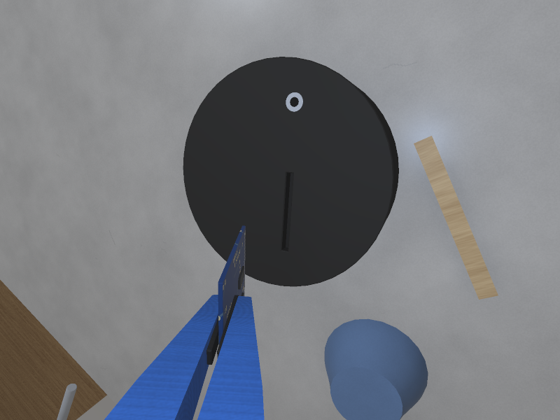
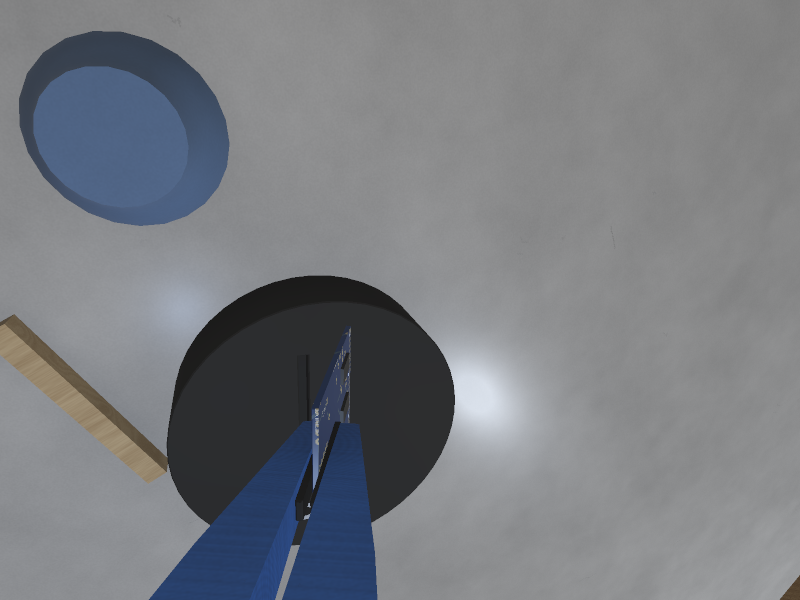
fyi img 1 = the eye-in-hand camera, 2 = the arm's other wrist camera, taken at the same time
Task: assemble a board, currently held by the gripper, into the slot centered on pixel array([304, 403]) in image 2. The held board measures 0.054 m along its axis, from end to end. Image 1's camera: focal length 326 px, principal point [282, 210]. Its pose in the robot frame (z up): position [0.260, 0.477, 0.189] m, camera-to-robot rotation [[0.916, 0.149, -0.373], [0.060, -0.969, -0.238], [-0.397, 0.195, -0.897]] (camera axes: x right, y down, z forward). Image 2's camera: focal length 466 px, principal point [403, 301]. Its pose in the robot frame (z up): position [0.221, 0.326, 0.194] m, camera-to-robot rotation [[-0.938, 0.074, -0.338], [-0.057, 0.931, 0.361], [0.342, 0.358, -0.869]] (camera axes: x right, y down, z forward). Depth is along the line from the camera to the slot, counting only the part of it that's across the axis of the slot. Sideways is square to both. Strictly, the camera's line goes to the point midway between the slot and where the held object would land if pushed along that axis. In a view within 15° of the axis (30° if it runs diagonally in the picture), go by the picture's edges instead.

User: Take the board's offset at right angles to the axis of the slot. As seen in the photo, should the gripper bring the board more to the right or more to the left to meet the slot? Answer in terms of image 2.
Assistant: It should bring it more to the left.
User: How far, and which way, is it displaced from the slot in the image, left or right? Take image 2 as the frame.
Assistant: 17.8 mm right
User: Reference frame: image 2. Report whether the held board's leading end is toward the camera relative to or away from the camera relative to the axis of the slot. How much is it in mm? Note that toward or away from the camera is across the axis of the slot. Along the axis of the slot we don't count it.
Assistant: Toward, 18.7 mm
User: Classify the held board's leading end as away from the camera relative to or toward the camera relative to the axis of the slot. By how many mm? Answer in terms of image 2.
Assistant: Toward, 18.7 mm
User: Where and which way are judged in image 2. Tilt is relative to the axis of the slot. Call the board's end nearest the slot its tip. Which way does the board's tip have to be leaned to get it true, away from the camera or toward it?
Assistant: Toward
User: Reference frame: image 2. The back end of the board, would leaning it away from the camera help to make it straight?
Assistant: Yes
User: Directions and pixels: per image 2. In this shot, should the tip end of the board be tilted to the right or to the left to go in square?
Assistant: It should be tilted to the left.
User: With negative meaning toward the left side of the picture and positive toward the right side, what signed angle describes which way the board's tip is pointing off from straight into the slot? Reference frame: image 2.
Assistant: +20°
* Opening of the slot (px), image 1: [287, 213]
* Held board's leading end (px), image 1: [243, 264]
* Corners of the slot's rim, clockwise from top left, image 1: [286, 172], [293, 173], [287, 251], [281, 250]
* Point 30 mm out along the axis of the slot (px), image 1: [261, 226]
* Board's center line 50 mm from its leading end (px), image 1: [223, 329]
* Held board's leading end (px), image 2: [347, 380]
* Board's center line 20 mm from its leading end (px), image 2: [338, 410]
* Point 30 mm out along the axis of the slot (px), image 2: [317, 450]
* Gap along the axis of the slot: 24.2 mm
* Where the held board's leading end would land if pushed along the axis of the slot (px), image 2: [333, 349]
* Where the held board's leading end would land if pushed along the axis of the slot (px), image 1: [265, 249]
